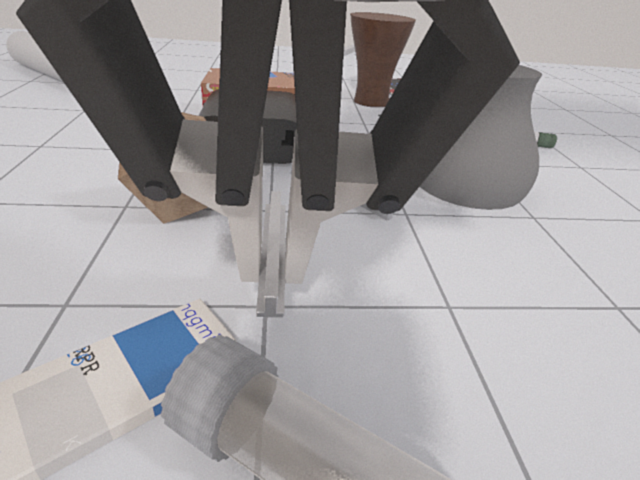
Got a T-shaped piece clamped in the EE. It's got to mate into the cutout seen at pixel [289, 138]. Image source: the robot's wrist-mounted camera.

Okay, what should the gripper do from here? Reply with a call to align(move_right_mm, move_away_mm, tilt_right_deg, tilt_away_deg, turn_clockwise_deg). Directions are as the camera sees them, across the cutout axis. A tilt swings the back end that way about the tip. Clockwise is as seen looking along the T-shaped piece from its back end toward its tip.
align(5.1, 3.8, 0, 0, -2)

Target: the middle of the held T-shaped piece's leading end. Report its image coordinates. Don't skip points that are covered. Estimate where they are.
(275, 200)

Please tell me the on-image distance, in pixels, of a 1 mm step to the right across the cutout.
2.0

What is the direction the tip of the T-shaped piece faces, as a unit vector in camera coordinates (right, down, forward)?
[-0.06, -0.56, 0.83]

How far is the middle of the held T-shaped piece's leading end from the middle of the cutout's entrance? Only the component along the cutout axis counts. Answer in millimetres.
71.1 mm

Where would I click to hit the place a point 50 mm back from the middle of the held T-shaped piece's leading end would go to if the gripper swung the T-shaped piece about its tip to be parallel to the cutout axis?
(271, 293)

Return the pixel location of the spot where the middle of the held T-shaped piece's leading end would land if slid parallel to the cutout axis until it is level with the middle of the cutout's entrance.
(279, 130)
